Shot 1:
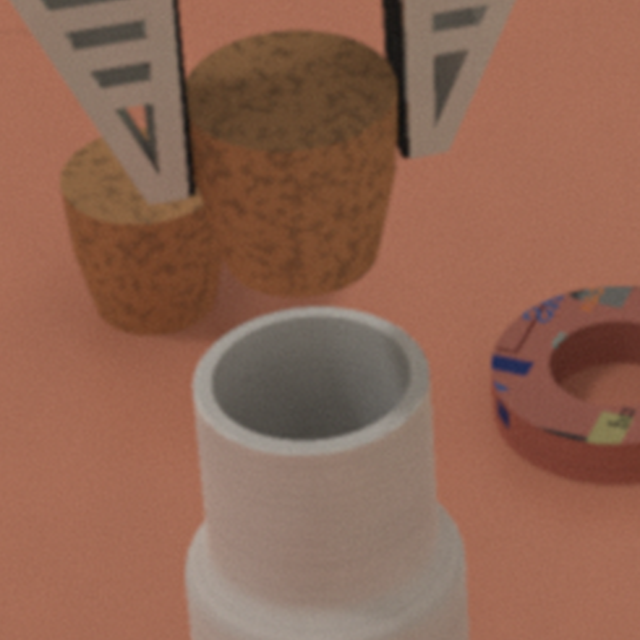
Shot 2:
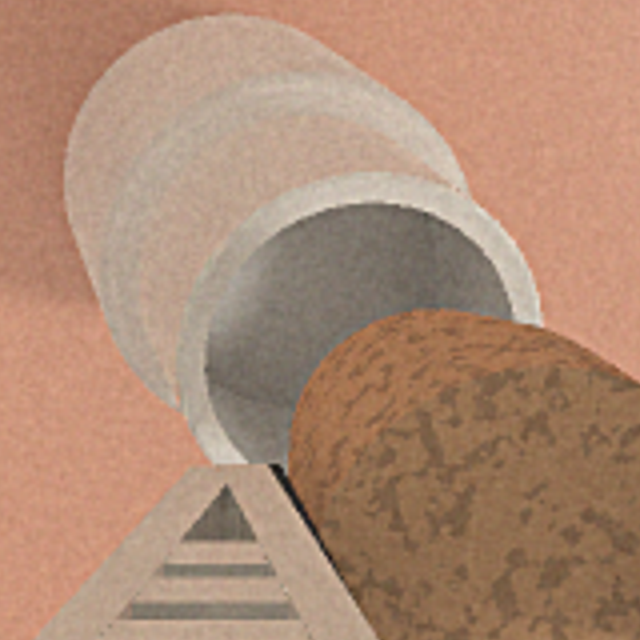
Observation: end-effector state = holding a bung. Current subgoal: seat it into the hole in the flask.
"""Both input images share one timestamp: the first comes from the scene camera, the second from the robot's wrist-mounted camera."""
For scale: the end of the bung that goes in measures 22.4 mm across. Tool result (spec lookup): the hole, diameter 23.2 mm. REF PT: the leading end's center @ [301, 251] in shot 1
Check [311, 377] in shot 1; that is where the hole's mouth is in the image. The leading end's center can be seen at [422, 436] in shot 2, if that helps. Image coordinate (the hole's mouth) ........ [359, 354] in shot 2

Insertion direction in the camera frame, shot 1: [0.00, 0.81, 0.59]
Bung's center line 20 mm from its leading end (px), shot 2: [512, 553]
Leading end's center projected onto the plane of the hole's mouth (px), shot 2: [359, 354]
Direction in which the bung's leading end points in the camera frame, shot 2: [0.00, -0.35, 0.94]
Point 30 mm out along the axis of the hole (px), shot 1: [295, 169]
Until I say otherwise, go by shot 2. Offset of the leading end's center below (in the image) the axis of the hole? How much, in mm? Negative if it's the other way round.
0
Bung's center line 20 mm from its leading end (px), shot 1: [291, 107]
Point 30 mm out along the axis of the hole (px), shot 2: [471, 499]
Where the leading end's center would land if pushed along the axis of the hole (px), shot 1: [311, 377]
